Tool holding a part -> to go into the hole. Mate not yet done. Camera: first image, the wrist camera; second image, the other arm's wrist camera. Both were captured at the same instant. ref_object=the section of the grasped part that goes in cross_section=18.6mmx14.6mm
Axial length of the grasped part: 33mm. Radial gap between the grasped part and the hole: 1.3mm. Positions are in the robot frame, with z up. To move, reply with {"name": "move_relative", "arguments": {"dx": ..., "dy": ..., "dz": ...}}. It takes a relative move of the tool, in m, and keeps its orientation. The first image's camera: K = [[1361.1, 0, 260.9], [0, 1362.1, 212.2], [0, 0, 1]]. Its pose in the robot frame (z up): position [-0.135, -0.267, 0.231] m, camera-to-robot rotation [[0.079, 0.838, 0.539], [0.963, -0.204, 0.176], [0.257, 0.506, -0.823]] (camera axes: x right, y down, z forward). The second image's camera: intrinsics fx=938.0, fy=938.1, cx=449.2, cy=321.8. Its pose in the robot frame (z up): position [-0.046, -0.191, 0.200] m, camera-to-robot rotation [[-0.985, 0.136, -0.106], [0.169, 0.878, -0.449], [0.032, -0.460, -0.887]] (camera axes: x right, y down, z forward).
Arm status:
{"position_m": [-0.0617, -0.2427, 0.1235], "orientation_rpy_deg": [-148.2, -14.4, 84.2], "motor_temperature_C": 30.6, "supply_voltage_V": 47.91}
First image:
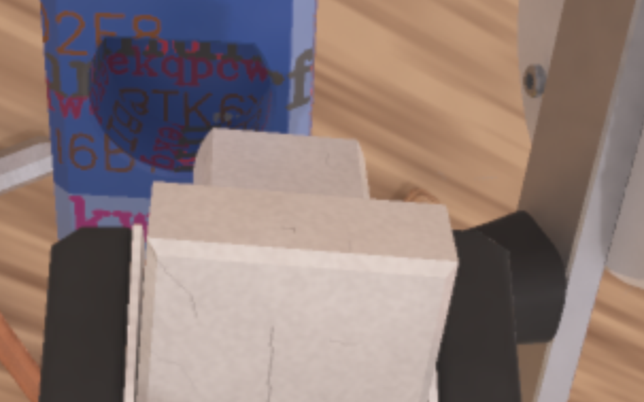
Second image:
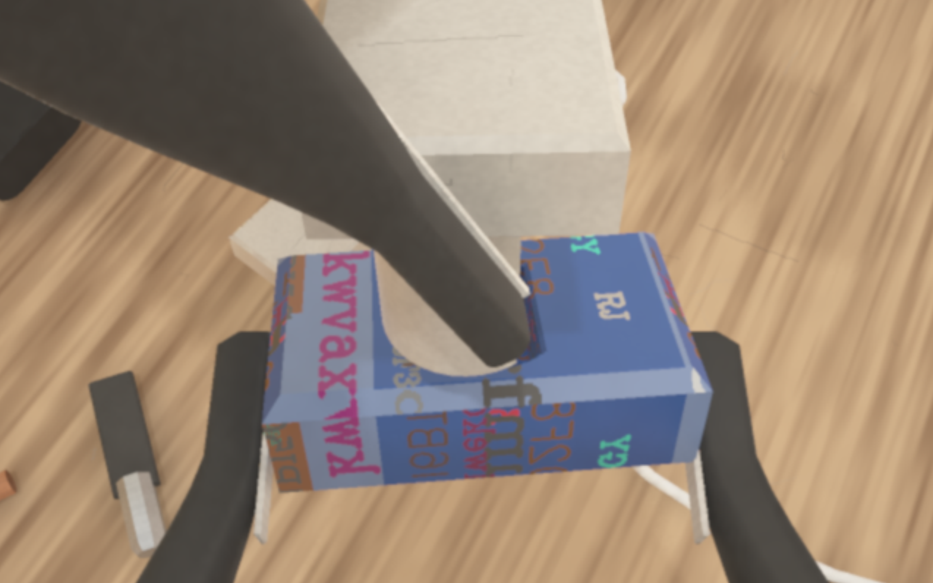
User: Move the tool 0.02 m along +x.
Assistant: {"name": "move_relative", "arguments": {"dx": 0.0200, "dy": 0.0000, "dz": 0.0000}}

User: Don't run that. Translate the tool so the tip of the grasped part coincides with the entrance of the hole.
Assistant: {"name": "move_relative", "arguments": {"dx": -0.0042, "dy": -0.0076, "dz": -0.0147}}
